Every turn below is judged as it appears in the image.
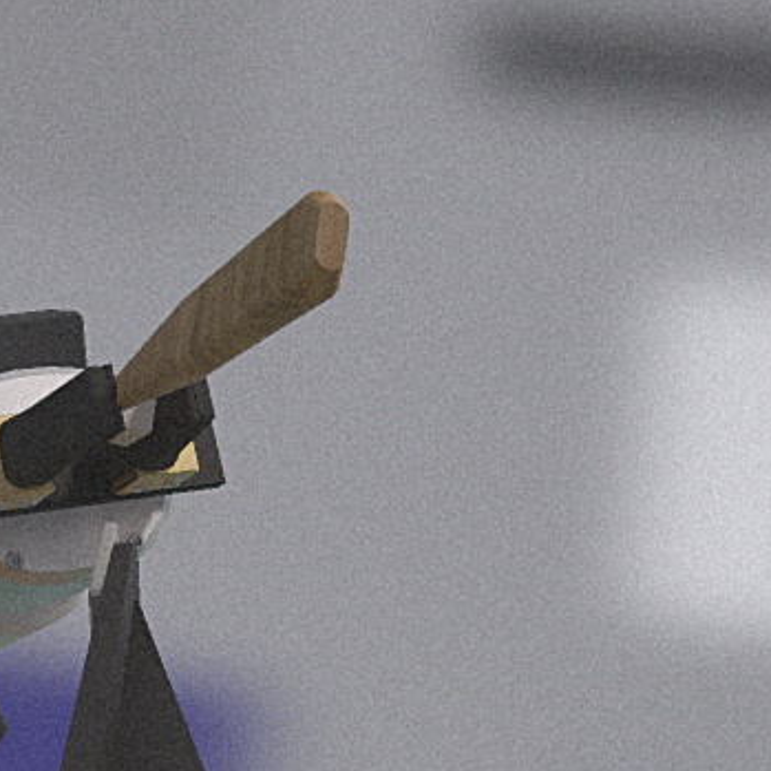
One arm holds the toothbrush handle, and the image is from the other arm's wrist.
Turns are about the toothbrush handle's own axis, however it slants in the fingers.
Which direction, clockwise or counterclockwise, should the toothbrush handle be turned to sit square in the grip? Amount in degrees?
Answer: Counterclockwise, 19°
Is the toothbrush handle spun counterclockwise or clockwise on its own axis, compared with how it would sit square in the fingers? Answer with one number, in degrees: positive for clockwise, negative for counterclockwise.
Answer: 19
